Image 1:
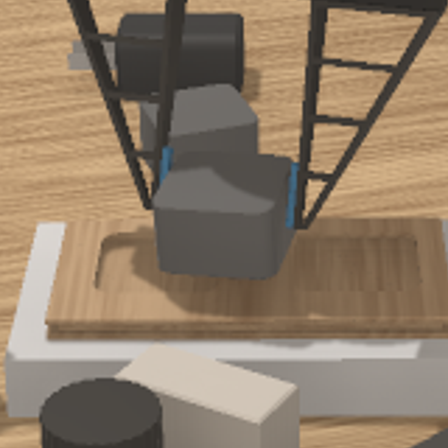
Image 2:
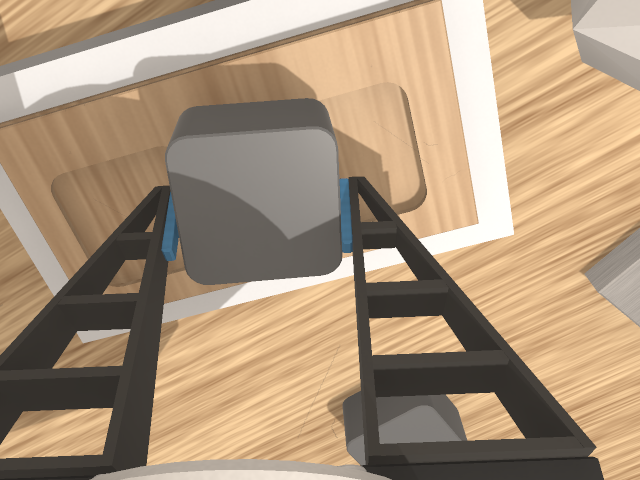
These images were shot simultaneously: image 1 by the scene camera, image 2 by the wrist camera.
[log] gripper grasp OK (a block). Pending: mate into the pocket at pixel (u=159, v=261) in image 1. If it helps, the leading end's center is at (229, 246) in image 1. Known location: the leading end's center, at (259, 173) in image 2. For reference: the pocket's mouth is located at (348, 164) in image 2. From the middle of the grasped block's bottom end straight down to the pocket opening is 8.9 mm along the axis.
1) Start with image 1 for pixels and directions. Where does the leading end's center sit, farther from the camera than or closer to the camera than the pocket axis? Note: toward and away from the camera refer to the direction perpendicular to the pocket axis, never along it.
Closer

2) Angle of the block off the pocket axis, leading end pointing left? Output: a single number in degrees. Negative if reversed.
-2.6

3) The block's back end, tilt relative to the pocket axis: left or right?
Left

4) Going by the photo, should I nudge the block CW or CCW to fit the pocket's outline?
Nudge it 12.6° CCW.
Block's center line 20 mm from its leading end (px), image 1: (224, 184)
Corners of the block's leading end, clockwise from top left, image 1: (187, 214), (299, 221), (273, 281), (156, 272)
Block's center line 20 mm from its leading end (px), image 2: (258, 208)
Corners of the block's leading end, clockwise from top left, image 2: (176, 109), (326, 98), (332, 230), (198, 241)
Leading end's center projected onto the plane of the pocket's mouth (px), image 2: (260, 158)
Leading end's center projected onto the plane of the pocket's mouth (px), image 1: (230, 274)
